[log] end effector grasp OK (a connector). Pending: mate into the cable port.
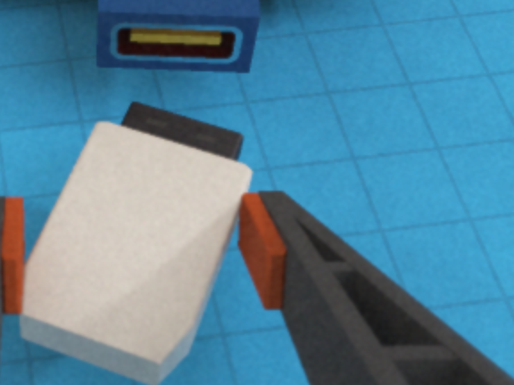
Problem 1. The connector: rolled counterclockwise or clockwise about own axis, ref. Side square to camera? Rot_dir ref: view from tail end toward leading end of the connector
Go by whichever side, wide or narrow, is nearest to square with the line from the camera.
counterclockwise
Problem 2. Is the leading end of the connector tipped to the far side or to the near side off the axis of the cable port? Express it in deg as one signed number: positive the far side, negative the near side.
2
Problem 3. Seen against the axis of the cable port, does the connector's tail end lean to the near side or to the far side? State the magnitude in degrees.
2 degrees to the near side
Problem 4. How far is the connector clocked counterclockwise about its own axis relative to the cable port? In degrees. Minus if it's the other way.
0
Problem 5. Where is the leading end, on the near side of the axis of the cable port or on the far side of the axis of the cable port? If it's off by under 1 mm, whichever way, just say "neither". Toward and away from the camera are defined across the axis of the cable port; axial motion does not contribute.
far side
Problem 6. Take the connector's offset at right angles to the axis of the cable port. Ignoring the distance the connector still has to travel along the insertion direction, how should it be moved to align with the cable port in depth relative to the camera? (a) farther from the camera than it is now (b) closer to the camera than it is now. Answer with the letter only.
b
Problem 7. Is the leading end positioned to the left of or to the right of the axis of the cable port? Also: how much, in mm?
1.4 mm right
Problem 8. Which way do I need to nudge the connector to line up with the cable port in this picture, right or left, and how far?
Left, 1.4 mm
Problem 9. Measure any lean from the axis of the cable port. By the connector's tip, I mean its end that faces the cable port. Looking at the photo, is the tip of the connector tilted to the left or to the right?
To the right.
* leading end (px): [185, 127]
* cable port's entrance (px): [175, 43]
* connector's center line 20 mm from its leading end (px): [137, 237]
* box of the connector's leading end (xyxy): [129, 98, 245, 156]
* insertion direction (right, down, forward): [0.07, -0.80, 0.60]
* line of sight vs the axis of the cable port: 47 degrees
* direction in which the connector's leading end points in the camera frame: [0.39, -0.74, 0.55]
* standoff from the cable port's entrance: 14.8 mm
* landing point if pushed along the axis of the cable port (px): [184, 50]
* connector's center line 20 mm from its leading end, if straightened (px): [187, 247]
